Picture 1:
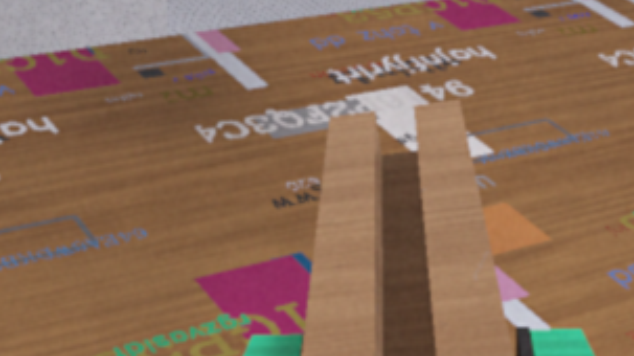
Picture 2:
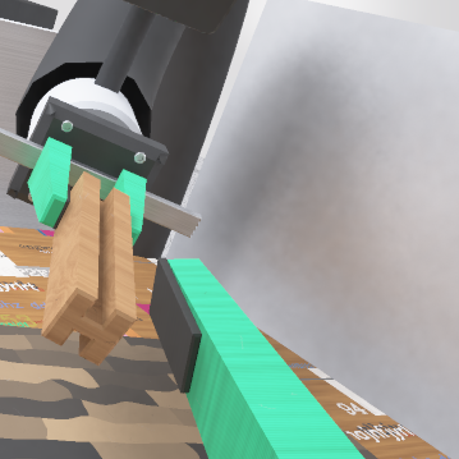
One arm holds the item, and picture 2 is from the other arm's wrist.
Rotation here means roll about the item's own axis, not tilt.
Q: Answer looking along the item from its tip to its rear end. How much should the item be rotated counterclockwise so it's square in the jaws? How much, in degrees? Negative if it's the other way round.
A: 6
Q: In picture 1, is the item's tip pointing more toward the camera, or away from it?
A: away
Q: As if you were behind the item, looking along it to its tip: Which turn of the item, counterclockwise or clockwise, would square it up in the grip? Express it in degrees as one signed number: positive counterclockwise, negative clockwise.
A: -6
